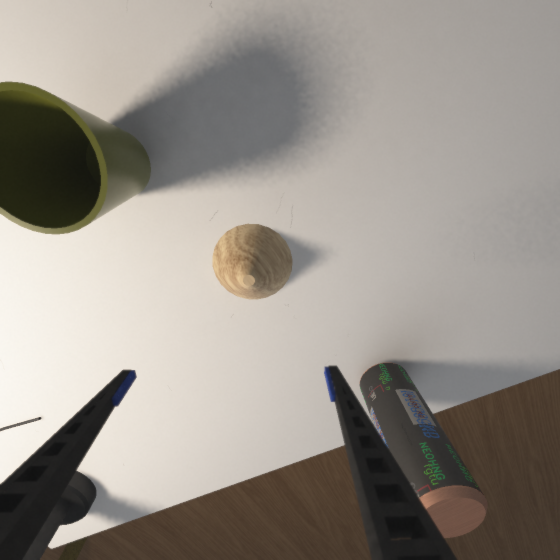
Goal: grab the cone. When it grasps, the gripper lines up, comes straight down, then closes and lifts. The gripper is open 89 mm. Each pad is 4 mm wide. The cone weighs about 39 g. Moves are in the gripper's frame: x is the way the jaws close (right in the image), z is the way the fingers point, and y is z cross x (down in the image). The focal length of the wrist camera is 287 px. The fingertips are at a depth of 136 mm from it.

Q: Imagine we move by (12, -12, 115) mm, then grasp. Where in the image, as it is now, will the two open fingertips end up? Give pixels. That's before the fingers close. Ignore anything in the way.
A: (209, 266) and (316, 265)

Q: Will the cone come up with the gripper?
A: No.
